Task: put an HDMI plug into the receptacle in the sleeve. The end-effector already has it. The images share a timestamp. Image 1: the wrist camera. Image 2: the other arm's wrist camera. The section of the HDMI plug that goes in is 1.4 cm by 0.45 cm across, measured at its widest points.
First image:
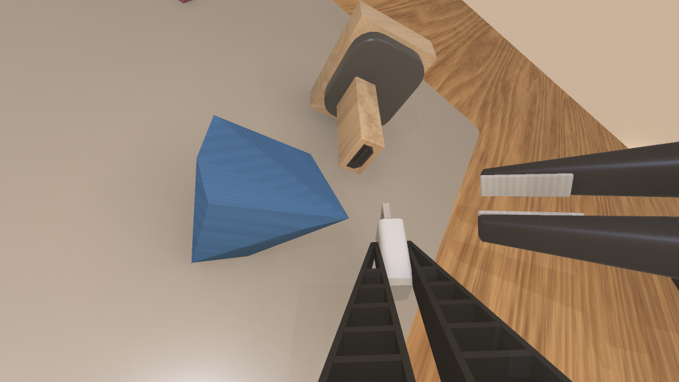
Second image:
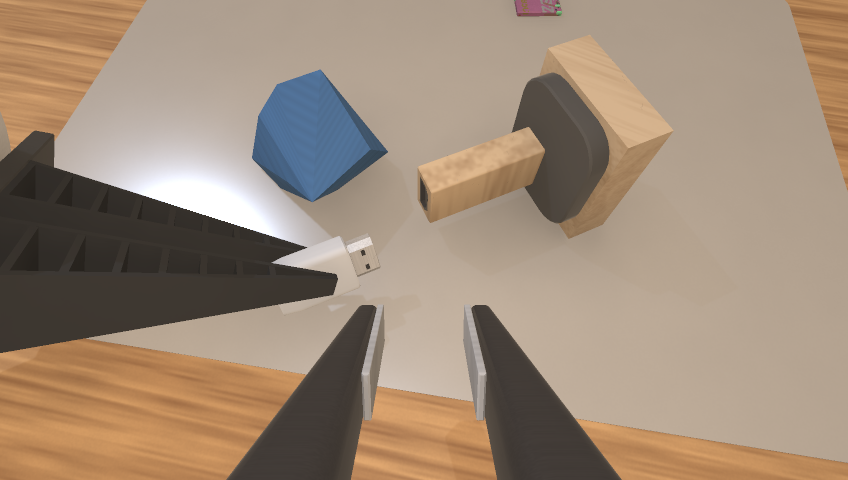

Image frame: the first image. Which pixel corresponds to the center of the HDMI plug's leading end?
(386, 211)
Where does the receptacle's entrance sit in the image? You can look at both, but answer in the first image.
(361, 157)
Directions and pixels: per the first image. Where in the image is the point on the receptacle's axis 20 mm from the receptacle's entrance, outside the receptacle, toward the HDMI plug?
(364, 192)
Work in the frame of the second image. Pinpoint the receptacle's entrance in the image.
(423, 196)
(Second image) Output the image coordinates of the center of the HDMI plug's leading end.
(375, 252)
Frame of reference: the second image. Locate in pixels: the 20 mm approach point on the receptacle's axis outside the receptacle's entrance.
(373, 215)
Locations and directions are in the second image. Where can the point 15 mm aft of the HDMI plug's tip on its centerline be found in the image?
(334, 267)
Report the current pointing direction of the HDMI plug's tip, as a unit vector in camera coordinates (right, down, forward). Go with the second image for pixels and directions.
[0.91, -0.36, 0.20]
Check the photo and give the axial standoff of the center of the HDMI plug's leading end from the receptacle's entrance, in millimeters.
24.3 mm
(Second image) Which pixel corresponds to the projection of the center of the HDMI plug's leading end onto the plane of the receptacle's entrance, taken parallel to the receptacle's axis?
(438, 227)
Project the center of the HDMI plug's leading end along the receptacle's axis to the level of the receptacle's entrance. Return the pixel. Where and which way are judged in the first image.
(380, 169)
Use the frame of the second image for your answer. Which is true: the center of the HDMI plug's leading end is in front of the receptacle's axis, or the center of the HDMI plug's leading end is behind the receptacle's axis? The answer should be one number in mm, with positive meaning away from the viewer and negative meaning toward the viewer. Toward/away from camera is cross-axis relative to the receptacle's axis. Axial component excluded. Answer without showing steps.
-3.5
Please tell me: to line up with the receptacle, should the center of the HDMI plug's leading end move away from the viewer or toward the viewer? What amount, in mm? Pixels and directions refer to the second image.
away, 3.5 mm
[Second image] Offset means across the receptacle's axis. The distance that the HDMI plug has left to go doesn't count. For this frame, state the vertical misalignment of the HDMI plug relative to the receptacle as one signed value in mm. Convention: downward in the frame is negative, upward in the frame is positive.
-12.5 mm
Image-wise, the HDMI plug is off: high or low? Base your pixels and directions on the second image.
Low
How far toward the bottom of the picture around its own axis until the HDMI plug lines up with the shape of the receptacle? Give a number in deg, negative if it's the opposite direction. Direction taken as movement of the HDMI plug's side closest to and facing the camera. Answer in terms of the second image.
30.1
